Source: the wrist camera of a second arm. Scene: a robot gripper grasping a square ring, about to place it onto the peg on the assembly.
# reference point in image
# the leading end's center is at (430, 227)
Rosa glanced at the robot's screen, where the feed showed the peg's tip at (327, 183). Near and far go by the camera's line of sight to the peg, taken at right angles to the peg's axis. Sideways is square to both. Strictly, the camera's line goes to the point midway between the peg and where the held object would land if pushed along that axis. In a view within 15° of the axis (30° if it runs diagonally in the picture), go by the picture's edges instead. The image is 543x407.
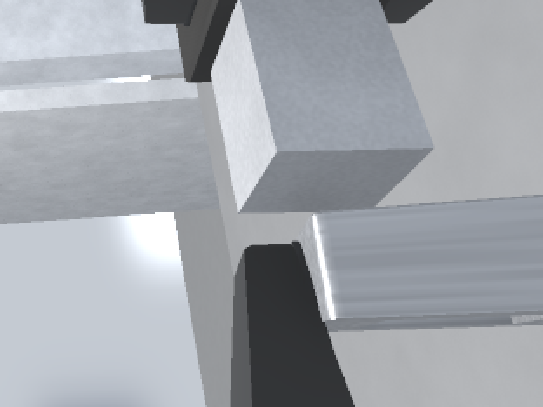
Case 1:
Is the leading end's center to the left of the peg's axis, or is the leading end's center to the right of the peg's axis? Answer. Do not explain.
Right
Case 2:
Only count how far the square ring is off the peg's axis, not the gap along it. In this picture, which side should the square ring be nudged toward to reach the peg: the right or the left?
It should be nudged toward the left.
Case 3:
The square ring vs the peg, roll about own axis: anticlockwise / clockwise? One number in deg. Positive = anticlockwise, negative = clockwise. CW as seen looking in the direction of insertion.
+14
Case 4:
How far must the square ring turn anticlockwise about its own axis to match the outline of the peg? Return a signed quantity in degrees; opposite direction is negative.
-14
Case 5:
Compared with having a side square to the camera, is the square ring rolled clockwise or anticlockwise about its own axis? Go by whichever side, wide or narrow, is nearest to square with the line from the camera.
Clockwise
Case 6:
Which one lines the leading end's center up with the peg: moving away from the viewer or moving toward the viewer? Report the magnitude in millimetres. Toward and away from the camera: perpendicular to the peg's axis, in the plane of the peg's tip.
8.7 mm toward
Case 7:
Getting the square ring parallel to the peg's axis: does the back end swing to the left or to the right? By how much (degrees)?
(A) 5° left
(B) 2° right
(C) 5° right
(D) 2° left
C
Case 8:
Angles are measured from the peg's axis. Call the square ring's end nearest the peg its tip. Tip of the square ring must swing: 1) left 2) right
1
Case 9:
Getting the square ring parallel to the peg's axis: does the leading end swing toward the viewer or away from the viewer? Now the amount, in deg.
10° away
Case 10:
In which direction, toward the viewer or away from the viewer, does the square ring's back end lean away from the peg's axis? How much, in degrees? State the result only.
10° away
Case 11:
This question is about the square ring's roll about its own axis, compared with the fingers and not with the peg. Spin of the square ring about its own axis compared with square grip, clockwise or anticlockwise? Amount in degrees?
11° anticlockwise
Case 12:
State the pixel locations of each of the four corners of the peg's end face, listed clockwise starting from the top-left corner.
(276, 151), (434, 147), (370, 210), (238, 213)
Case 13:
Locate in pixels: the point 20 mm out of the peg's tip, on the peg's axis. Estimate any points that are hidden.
(367, 327)
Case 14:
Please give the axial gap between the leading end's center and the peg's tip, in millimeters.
5.7
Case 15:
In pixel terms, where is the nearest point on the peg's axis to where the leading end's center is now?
(337, 221)
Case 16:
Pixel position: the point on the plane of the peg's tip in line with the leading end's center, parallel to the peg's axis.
(417, 189)
